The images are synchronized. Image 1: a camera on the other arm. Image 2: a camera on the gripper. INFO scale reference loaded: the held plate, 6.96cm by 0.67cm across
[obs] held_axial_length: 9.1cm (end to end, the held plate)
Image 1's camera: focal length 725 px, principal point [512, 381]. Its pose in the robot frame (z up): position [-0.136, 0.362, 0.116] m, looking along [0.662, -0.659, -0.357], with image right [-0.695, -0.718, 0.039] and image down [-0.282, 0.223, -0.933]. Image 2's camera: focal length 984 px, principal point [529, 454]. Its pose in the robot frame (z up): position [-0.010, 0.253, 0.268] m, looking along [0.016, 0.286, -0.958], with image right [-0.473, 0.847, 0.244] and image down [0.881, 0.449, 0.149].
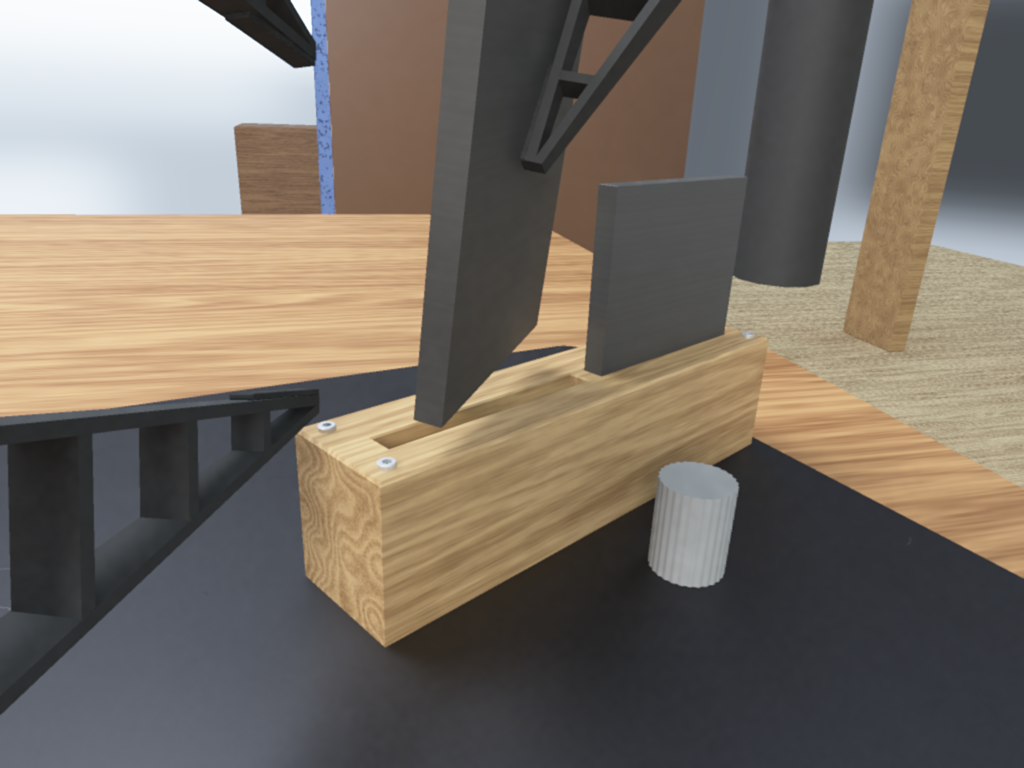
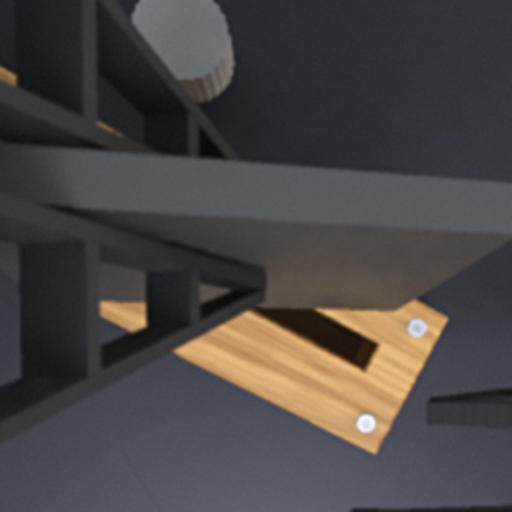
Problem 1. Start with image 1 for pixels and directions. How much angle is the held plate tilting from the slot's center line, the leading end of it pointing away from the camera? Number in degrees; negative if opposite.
6
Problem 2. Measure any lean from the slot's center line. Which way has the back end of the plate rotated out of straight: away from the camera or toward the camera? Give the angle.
Toward the camera, 6°
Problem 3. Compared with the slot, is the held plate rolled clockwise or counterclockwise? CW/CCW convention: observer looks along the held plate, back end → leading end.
Counterclockwise
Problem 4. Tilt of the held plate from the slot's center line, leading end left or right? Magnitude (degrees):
Left, 5 degrees
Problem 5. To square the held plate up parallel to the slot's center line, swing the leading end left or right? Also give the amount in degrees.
Right, 5 degrees
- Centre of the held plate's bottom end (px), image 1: [484, 365]
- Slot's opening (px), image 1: [492, 405]
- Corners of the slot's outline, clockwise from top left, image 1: [371, 437], [570, 373], [588, 380], [389, 448]
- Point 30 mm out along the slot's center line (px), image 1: [495, 294]
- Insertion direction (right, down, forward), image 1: [-0.04, 0.93, 0.36]
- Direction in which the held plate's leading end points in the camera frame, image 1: [-0.13, 0.89, 0.45]
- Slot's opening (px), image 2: [227, 280]
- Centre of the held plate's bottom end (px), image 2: [227, 289]
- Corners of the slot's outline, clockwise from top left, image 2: [77, 180], [379, 343], [364, 371], [61, 210]
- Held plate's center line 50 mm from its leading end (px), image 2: [232, 248]
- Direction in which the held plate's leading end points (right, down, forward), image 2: [-0.31, -0.03, 0.95]
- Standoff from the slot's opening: 11.0 mm
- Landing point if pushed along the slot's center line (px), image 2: [229, 290]
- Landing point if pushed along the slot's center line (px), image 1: [483, 404]
